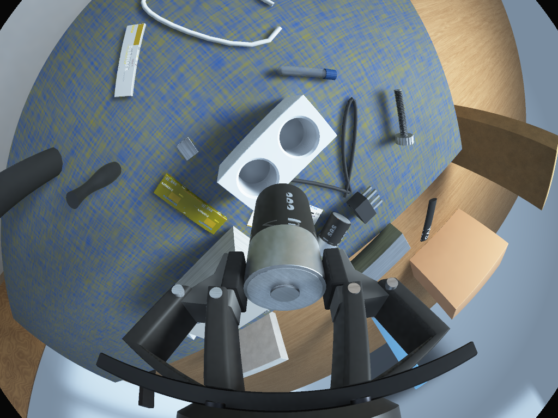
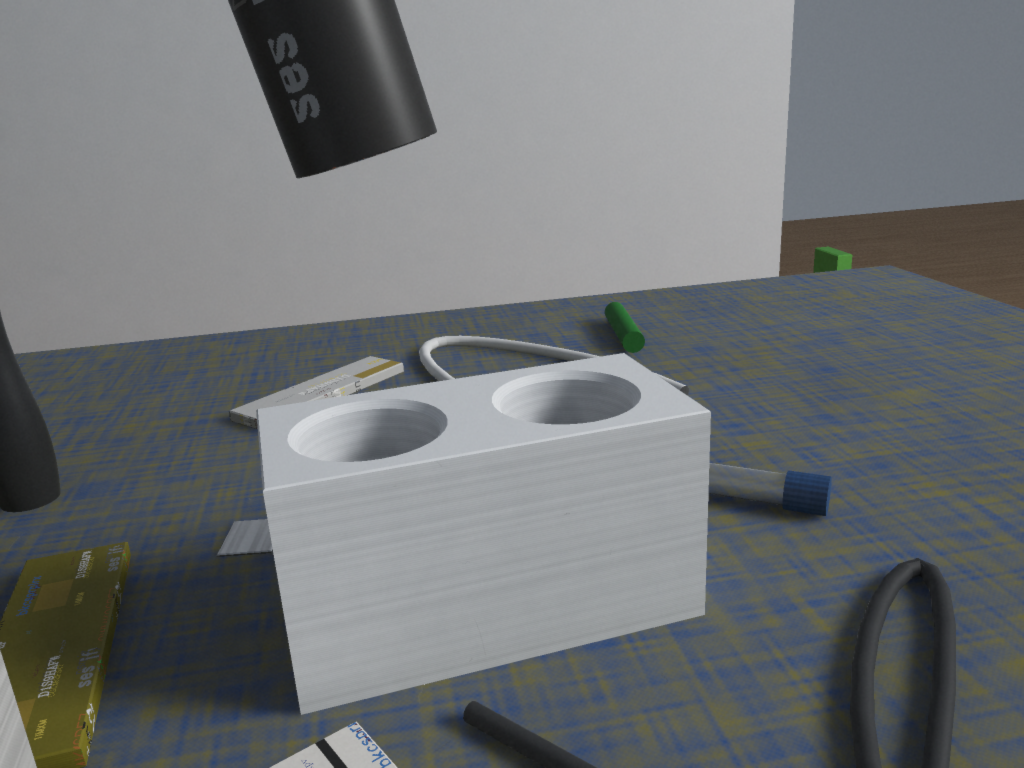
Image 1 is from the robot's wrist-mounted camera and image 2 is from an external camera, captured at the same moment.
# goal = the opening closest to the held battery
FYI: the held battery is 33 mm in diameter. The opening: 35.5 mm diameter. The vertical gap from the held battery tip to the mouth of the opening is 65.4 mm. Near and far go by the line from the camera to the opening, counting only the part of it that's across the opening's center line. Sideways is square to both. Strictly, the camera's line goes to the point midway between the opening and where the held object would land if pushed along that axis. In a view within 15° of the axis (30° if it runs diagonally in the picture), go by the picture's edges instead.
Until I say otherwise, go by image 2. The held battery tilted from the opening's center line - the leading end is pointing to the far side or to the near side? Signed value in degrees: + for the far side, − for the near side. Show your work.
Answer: If it were straight, the held battery would be seen about 85° from end-on
It's seen about 88° from end-on
Its tail end leans 88 - 85 = 3° to the far side, so its leading end points to the near side
=> -3

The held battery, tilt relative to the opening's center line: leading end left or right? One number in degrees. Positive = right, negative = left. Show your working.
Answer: Leading end at (367, 155)
30 mm back along its center line: (318, 16)
If it were straight, that would be at (352, 9)
The difference has a component of 34.4 px left
At about 4.79 px/mm, that's 34.4 / 4.79 = 7.2 mm
Its tail end leans asin(7.2 / 30) = 14° that way, so its leading end points right
=> 14
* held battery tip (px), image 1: (282, 206)
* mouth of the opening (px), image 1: (258, 179)
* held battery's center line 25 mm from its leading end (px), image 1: (283, 233)
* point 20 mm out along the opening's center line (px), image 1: (261, 186)
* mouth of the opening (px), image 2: (368, 427)
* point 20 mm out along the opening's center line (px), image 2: (359, 351)
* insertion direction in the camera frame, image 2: [0.05, 0.94, 0.34]
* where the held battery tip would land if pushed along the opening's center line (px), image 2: (396, 425)
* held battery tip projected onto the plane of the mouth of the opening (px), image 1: (264, 174)

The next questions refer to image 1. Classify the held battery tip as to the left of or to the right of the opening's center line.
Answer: right

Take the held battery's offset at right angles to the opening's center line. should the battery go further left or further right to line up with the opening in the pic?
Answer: further left
